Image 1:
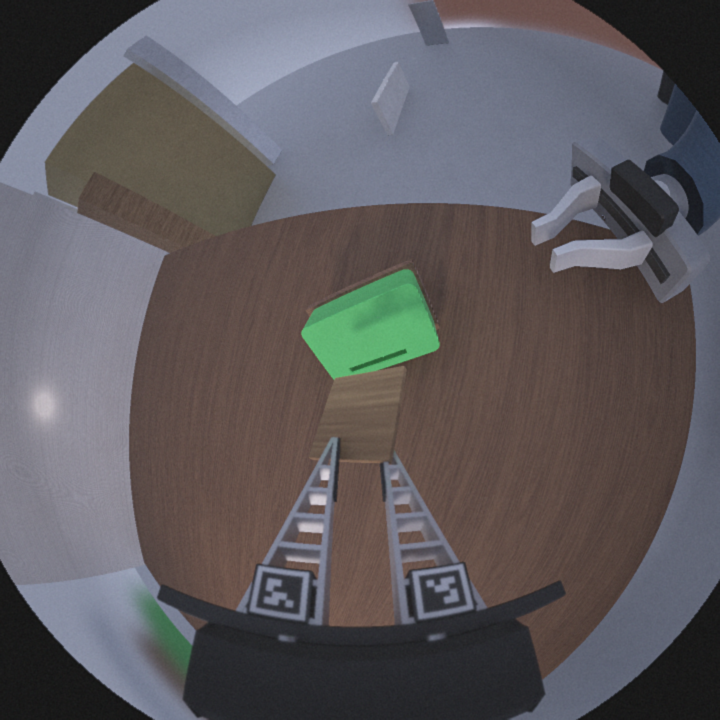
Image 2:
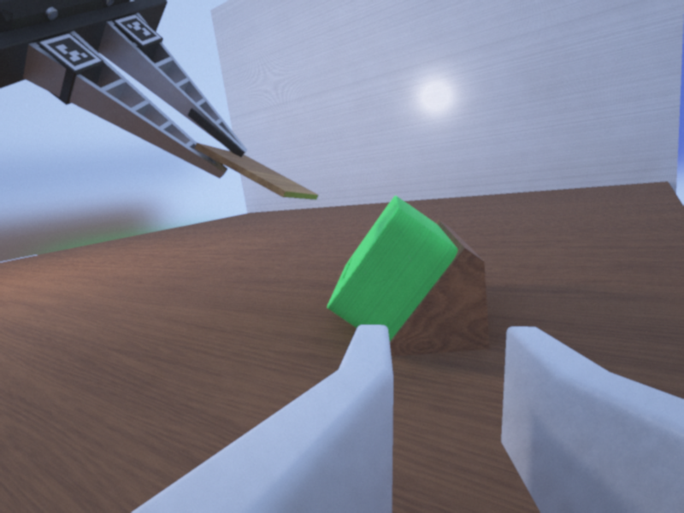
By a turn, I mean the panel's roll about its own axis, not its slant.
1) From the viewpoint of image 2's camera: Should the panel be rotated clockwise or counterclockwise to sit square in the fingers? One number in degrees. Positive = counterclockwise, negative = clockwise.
30
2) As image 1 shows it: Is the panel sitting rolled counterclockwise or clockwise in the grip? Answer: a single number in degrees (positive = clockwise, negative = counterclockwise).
-30
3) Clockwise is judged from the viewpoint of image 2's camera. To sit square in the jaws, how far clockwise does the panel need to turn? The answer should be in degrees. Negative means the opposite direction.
-30
